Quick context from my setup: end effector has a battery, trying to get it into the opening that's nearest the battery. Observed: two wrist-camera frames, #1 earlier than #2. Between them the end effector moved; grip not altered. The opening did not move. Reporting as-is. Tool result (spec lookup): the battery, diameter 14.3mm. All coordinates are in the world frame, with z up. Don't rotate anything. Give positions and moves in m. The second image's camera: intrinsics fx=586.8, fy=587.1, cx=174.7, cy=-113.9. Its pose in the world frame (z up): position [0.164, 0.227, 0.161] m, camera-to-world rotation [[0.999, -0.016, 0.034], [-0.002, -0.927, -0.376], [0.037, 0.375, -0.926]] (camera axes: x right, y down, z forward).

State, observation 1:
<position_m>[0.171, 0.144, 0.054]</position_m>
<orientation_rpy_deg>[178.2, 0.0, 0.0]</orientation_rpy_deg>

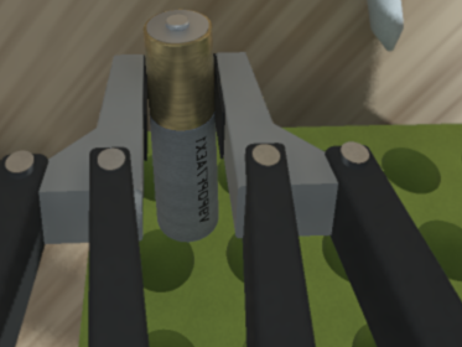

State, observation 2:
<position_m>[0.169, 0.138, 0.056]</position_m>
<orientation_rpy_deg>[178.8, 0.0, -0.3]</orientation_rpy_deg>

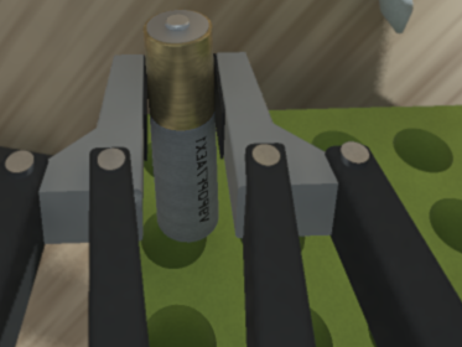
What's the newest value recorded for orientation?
[178.8, 0.0, -0.3]
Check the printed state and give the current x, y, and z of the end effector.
[0.169, 0.138, 0.056]
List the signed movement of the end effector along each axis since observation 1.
[-0.002, -0.006, 0.002]
